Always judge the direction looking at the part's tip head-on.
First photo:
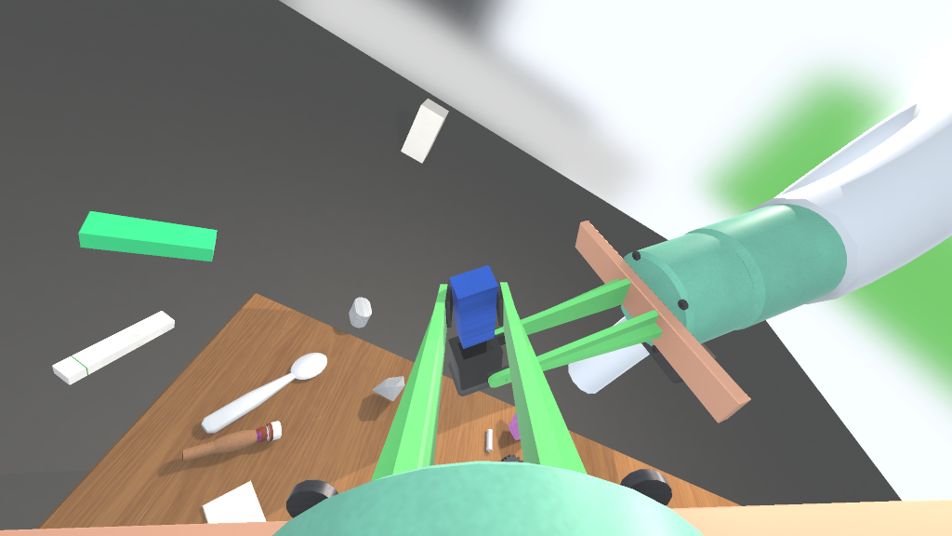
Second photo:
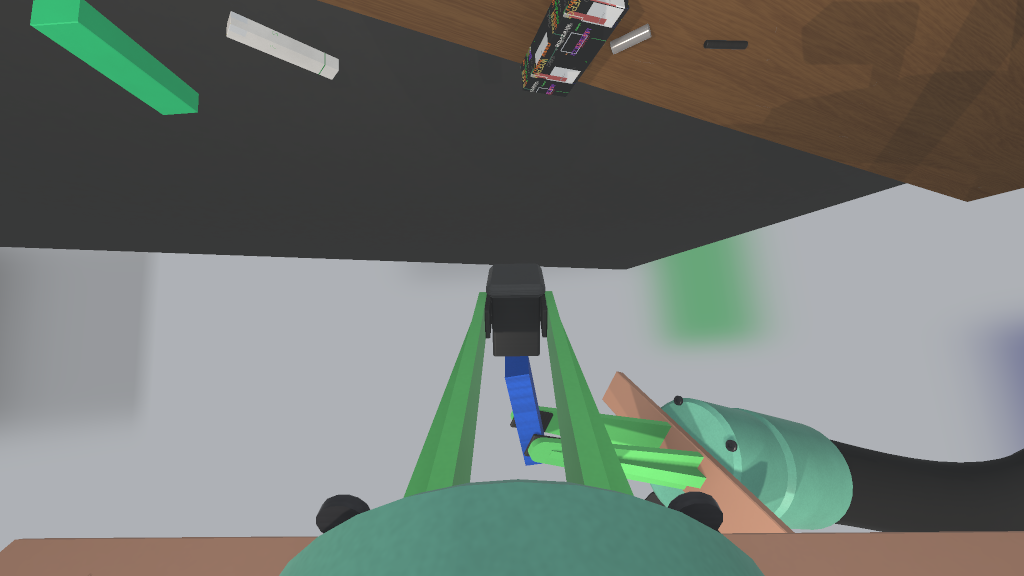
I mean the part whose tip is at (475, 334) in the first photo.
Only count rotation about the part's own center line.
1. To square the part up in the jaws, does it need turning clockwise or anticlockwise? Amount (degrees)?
Anticlockwise, 18.9 deg
